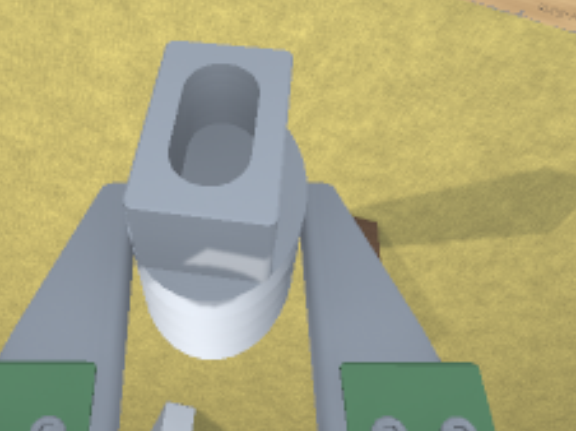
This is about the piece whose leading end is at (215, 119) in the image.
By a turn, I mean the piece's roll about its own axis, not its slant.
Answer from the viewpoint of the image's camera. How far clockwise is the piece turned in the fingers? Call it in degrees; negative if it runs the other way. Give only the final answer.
8

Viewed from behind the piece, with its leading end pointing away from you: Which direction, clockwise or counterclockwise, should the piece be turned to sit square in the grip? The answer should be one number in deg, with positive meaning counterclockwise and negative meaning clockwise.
-8

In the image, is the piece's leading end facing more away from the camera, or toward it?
Toward

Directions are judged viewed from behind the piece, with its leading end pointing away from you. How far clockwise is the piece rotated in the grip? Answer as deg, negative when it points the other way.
-8

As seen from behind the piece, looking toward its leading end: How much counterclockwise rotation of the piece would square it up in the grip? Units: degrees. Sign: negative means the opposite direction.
-8
